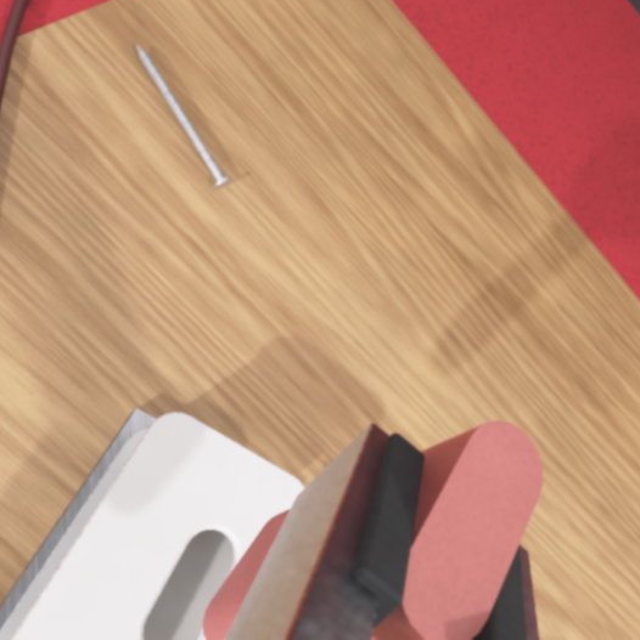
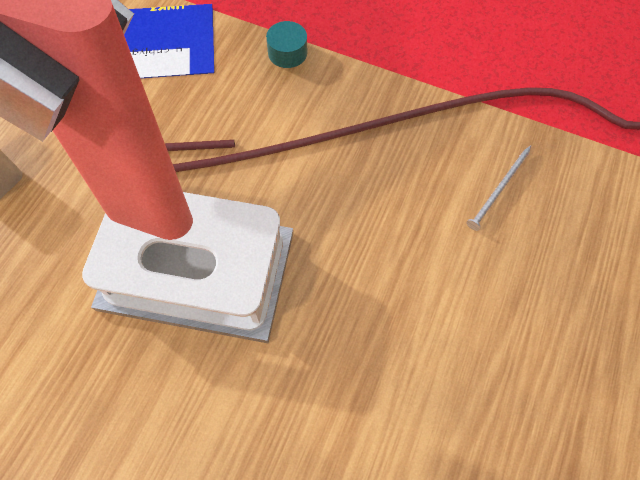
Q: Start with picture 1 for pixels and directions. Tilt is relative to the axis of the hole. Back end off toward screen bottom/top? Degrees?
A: Toward screen top, 2°
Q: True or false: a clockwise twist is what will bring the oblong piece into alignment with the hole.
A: False
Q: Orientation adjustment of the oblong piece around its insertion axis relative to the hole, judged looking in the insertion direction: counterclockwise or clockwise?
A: counterclockwise
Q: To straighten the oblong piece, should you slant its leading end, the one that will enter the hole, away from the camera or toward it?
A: toward
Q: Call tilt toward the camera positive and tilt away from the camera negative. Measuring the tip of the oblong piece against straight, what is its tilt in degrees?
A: -5°
